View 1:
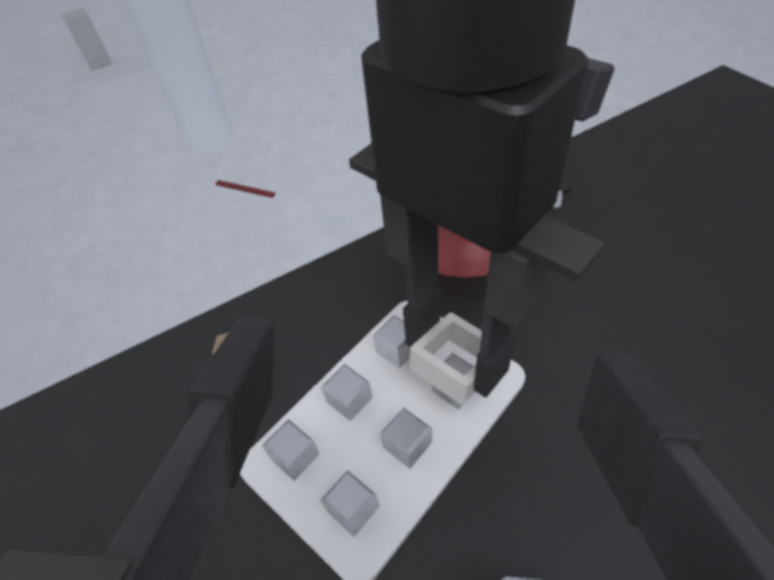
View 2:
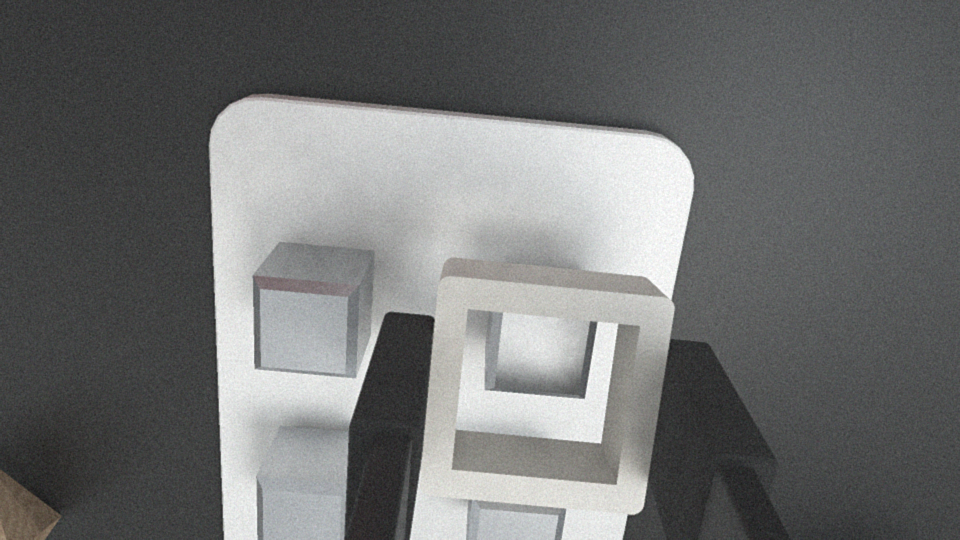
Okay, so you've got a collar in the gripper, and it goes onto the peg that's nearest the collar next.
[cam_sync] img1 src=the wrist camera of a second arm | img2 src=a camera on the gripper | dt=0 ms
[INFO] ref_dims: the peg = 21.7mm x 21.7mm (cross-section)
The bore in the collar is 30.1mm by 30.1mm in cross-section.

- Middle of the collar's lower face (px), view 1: (454, 366)
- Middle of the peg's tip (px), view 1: (455, 371)
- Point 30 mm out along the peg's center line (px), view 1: (457, 344)
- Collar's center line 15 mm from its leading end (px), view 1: (457, 350)
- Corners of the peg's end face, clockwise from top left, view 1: (452, 354), (476, 369), (459, 389), (435, 373)
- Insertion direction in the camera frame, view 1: [0.07, 0.63, 0.78]
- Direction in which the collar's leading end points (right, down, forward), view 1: [-0.04, 0.72, 0.69]
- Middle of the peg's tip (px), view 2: (541, 354)
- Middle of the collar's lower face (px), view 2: (536, 366)
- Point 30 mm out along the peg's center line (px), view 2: (551, 437)
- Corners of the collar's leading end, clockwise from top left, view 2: (443, 256), (652, 276), (623, 470), (425, 451)
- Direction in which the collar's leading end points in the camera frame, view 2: [0.00, -0.20, 0.98]
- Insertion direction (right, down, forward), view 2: [0.02, -0.36, 0.93]
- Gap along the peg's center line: 5.0 mm
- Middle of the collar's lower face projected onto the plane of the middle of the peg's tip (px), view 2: (535, 354)
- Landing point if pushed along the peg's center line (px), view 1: (454, 370)
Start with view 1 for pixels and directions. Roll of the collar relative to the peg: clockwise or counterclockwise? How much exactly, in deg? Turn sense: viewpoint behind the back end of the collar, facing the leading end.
0°
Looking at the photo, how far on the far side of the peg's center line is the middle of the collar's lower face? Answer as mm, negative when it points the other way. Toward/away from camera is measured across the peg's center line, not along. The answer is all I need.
0.5
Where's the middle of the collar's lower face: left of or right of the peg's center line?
Left
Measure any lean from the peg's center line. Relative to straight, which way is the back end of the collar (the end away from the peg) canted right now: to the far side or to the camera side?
Far side
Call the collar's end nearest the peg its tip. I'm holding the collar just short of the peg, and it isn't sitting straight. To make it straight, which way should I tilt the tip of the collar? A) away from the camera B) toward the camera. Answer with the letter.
A
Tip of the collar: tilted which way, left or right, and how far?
6° to the left
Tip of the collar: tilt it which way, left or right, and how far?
6° to the right
